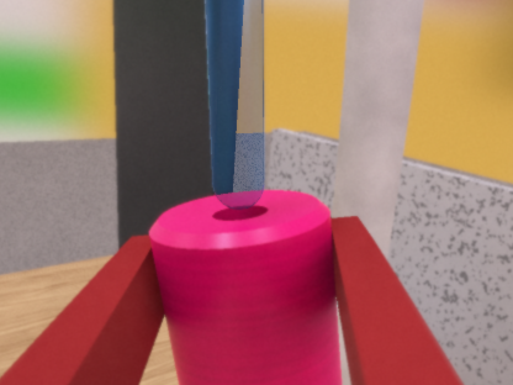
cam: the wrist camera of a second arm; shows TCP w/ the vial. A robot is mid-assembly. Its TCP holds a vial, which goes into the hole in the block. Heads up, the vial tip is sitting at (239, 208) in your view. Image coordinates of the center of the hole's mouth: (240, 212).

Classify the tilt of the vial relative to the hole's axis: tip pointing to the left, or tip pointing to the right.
left
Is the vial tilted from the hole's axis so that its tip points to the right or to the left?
left
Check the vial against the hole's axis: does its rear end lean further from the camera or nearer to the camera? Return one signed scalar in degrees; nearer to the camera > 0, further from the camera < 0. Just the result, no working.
+1
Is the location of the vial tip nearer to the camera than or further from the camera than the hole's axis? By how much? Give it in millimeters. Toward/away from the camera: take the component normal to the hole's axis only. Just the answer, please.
nearer, 3.5 mm
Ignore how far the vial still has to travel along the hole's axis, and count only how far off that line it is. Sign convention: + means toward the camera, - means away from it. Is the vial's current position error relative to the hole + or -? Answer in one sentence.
The error is +.
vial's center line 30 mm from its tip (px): (235, 57)
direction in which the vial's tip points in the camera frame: [-0.01, 0.92, 0.40]
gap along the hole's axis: 1.8 mm
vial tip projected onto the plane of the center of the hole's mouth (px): (240, 216)
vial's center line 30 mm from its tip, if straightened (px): (219, 57)
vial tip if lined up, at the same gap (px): (239, 204)
